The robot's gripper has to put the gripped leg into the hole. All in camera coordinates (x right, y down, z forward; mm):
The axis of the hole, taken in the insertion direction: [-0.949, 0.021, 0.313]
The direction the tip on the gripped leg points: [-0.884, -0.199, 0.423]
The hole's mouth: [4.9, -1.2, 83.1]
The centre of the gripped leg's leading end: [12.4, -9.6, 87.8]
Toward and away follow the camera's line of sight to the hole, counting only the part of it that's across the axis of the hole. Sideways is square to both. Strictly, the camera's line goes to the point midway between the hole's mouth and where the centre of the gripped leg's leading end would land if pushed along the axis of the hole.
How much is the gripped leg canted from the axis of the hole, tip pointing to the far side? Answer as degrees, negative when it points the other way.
8
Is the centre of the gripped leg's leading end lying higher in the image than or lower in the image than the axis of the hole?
higher
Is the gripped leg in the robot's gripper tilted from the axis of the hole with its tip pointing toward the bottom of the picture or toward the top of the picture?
up
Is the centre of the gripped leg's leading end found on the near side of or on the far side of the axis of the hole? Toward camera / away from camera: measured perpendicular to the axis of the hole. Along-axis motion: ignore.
far side
